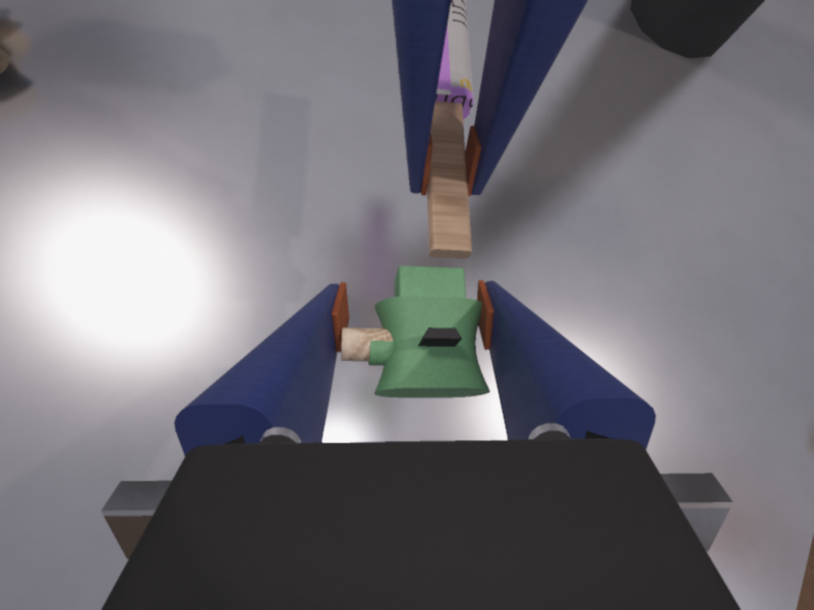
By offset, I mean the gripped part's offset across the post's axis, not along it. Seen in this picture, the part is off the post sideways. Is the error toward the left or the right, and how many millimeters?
Toward the left, 6.4 mm
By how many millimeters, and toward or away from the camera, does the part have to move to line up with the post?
3.1 mm away from the camera.
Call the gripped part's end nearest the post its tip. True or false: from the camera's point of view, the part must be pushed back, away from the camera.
True
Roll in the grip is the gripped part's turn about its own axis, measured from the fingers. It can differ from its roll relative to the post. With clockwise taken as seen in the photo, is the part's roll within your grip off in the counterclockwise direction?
No
